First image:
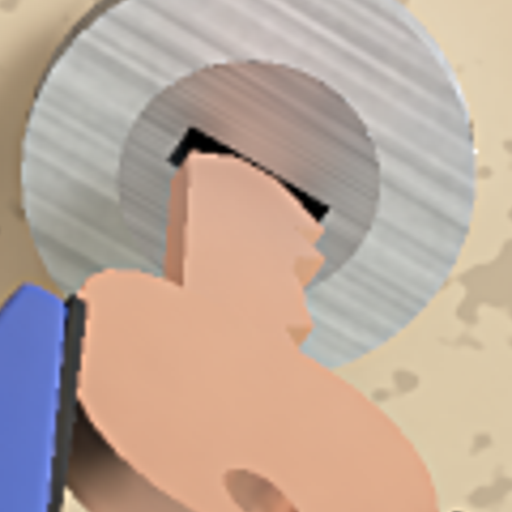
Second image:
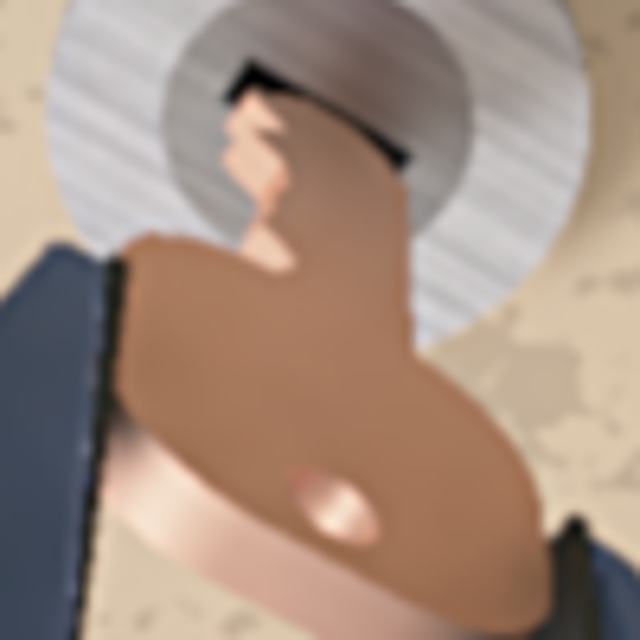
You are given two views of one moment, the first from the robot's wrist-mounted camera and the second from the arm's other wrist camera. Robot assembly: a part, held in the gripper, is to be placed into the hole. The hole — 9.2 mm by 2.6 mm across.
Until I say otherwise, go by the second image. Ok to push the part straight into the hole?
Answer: Yes. It's lined up and straight, so guide it straight in.
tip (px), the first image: (248, 183)
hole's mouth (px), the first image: (249, 184)
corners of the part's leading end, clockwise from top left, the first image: (239, 157), (278, 180), (258, 209), (219, 186)
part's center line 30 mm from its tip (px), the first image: (244, 454)
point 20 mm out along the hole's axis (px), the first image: (246, 352)
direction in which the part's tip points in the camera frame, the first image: [-0.01, -0.52, 0.85]
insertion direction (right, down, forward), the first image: [-0.01, -0.52, 0.85]
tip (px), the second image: (318, 130)
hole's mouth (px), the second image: (318, 126)
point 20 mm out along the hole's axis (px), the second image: (314, 328)
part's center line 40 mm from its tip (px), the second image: (309, 591)
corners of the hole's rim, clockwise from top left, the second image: (248, 55), (415, 154), (385, 196), (219, 98)
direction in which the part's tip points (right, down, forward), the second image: [-0.01, -0.52, 0.86]
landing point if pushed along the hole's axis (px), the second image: (318, 129)
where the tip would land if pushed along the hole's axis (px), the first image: (248, 182)
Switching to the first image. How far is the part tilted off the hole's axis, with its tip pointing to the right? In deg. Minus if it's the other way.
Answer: 0
